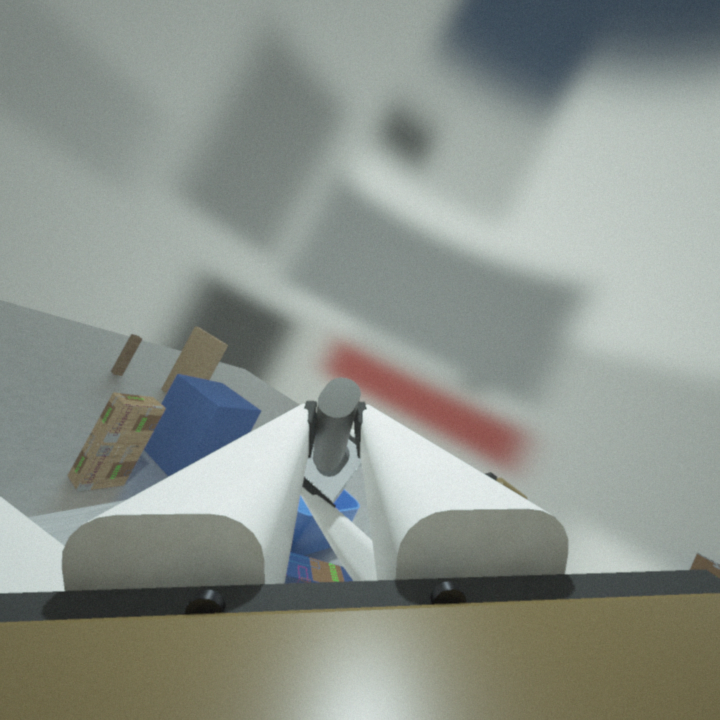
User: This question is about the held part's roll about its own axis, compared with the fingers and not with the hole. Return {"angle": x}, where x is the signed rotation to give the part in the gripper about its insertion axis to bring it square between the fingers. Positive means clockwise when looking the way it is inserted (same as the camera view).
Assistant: {"angle": -27}
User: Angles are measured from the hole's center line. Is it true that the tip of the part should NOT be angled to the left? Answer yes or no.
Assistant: yes
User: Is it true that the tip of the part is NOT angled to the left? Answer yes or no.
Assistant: no
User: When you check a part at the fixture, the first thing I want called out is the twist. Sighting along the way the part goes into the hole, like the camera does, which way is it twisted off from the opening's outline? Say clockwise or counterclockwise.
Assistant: counterclockwise
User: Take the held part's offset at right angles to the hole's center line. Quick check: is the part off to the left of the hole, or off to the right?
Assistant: It's off to the left.
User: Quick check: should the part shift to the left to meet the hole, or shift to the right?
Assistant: It should shift to the right.
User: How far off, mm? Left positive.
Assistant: 1.9 mm
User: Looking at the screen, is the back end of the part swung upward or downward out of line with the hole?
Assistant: upward
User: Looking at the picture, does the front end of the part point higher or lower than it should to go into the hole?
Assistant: lower
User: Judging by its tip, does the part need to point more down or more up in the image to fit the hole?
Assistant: up
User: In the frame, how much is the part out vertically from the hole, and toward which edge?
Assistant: 2.5 mm, toward the bottom edge
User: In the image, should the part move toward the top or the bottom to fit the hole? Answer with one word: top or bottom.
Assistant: top
